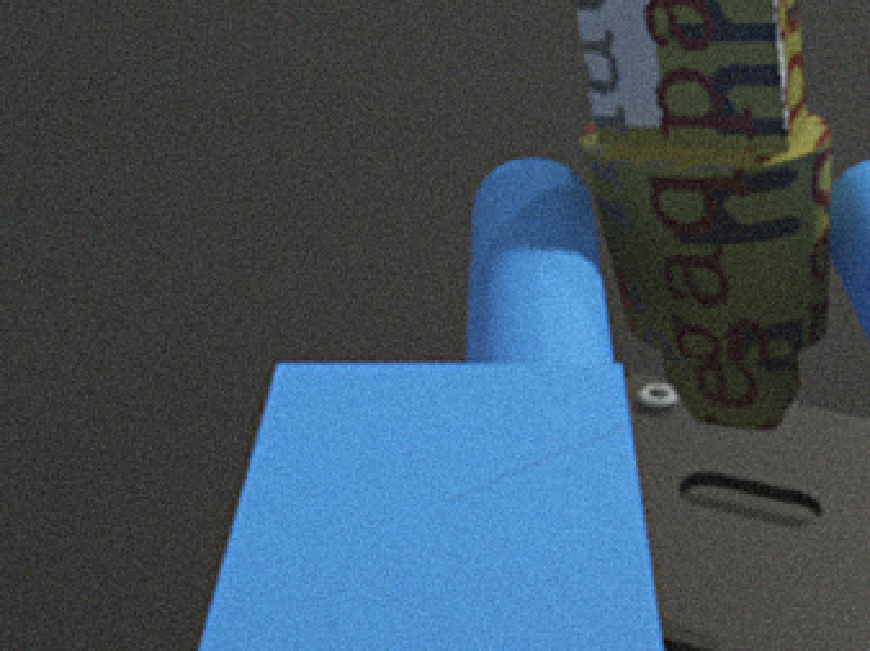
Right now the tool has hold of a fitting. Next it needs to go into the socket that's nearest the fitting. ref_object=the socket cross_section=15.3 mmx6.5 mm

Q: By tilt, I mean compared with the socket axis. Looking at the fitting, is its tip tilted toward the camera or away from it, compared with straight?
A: away
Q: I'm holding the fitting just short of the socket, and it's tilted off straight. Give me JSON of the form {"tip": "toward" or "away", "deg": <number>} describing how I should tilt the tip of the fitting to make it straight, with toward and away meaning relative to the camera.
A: {"tip": "toward", "deg": 3}
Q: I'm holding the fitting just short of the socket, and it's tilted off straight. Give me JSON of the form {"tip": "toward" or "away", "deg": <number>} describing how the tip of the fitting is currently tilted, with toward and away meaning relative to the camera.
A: {"tip": "away", "deg": 3}
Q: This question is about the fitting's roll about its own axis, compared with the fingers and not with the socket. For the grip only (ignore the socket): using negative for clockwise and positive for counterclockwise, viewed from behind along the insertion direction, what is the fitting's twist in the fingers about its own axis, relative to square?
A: -26°
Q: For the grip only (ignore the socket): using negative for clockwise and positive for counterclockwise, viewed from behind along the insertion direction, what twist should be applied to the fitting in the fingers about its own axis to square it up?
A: 26°
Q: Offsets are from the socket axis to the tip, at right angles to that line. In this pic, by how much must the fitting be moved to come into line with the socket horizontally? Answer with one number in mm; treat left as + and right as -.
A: -1 mm
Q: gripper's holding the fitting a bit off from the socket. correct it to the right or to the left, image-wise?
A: to the right
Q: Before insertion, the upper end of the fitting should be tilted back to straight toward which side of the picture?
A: Right
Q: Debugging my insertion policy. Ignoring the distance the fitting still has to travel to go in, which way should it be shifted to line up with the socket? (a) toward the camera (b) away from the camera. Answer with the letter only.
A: b
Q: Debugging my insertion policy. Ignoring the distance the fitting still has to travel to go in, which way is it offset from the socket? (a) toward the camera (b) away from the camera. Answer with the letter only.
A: a
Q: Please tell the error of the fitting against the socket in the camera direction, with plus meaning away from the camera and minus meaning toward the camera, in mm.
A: -7 mm
